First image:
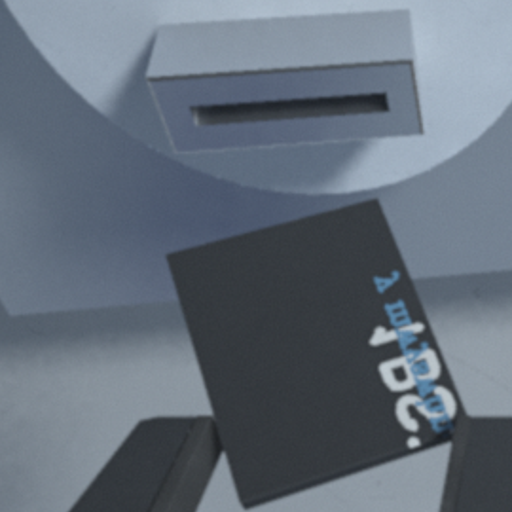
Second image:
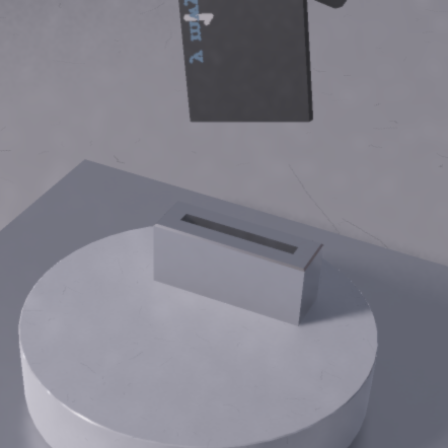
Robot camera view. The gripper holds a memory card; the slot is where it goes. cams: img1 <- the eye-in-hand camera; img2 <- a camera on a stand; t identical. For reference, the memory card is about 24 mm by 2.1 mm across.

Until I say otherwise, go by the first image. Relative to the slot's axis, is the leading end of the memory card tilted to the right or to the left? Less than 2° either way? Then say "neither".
left

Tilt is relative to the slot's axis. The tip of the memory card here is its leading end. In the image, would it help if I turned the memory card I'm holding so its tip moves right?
Yes

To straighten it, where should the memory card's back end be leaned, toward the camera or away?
It should be leaned toward the camera.

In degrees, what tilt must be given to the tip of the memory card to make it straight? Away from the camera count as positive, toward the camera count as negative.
+10°

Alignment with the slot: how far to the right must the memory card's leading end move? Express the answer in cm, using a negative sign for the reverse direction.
+0.06

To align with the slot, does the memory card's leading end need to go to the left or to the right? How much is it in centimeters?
0.06 cm right

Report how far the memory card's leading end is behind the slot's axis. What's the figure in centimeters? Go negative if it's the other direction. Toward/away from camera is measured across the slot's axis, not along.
+0.07

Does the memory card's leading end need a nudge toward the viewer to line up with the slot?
yes
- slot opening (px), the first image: [291, 109]
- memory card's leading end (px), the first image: [275, 230]
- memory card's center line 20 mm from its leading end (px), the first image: [326, 372]
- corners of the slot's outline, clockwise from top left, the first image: [189, 106], [386, 92], [389, 111], [196, 126]
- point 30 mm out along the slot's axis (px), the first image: [278, 256]
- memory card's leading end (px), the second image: [250, 121]
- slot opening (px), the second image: [238, 233]
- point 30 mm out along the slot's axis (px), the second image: [247, 94]
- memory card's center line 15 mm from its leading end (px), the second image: [244, 36]
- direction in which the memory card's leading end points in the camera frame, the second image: [0.06, 0.92, 0.39]
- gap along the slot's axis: 2.45 cm
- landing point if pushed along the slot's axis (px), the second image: [243, 233]
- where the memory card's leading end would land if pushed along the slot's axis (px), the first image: [286, 113]

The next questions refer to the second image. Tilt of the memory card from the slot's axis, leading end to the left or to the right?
right

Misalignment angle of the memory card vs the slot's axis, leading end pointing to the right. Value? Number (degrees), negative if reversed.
+8
